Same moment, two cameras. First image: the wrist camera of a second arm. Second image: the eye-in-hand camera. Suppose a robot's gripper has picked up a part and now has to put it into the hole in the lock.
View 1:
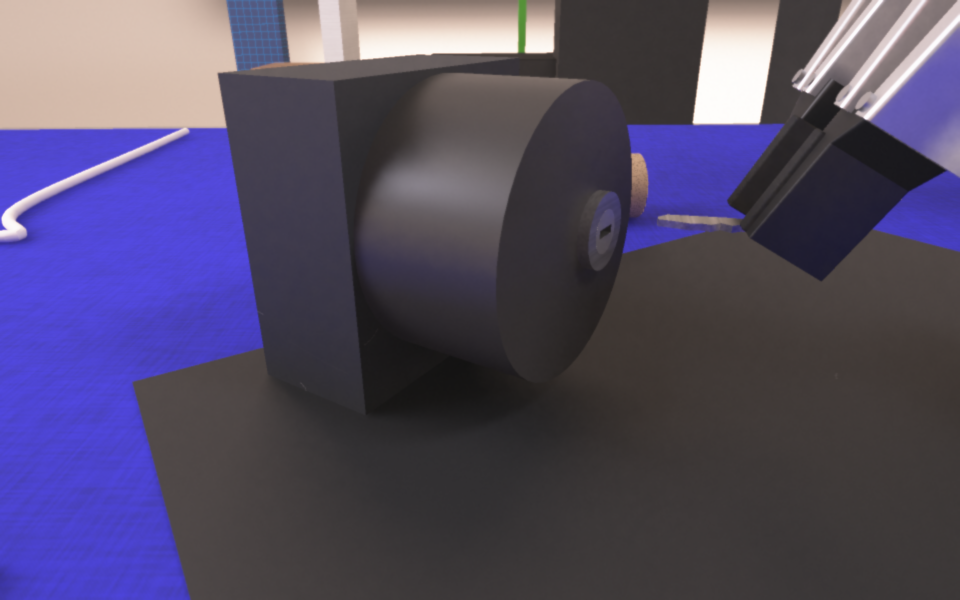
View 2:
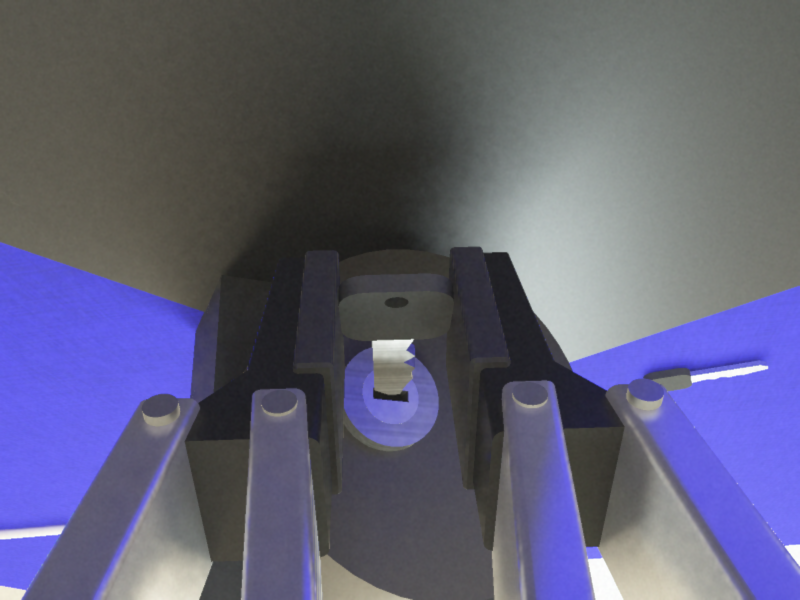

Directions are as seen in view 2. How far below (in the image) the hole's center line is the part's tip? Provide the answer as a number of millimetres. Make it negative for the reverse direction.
4.6
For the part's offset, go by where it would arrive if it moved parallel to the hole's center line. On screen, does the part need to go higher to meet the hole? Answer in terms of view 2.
Yes
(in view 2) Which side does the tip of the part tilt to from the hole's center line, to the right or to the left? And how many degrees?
22° right
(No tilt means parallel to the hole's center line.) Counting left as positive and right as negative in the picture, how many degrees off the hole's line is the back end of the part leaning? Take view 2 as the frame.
22°
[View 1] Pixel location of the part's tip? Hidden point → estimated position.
(657, 221)
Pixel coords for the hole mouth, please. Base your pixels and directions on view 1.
(605, 231)
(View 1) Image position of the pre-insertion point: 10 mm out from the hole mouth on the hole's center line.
(635, 237)
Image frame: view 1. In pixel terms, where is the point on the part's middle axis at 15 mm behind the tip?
(708, 224)
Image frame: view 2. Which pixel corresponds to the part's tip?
(393, 389)
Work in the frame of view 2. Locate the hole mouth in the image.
(390, 394)
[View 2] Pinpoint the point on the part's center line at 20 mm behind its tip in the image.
(394, 353)
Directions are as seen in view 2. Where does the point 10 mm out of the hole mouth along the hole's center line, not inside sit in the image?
(407, 380)
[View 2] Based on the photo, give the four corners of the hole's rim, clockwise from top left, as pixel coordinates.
(372, 387), (408, 391), (408, 402), (373, 398)
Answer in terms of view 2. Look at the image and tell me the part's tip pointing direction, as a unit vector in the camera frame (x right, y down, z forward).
[-0.02, 0.45, 0.89]
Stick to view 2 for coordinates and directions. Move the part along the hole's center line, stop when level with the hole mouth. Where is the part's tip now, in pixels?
(370, 410)
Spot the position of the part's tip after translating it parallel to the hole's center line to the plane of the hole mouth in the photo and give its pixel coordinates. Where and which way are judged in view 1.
(613, 214)
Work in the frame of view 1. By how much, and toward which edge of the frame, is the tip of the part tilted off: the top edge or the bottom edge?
7° toward the bottom edge
